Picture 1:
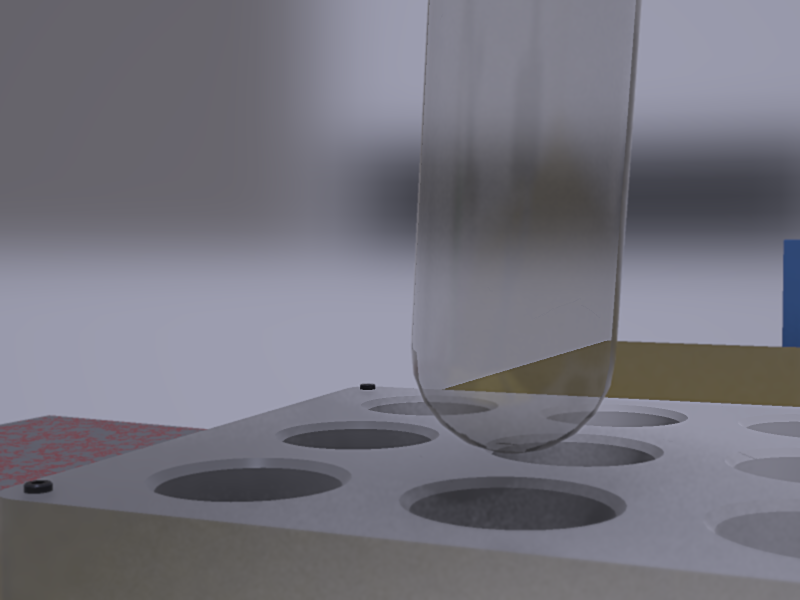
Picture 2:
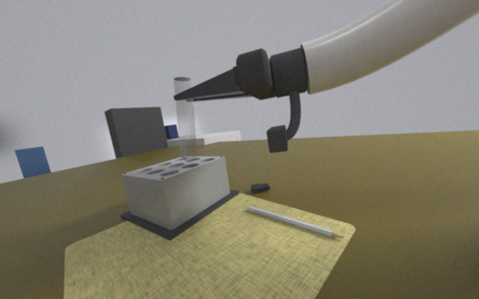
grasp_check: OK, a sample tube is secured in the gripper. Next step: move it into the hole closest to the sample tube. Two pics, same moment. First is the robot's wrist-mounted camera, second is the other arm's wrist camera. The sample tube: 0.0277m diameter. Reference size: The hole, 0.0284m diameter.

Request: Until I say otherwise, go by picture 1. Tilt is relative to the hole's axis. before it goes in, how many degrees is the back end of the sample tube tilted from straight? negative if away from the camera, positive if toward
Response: +4°

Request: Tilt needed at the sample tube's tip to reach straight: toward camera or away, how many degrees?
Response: Toward, 4°

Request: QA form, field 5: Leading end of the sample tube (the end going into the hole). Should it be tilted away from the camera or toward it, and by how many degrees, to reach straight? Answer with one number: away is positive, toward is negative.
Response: -4°

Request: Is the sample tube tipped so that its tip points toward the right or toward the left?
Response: Its tip points toward the left.

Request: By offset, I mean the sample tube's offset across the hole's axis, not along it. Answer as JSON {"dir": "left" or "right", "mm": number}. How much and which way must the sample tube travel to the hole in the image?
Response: {"dir": "right", "mm": 0.8}
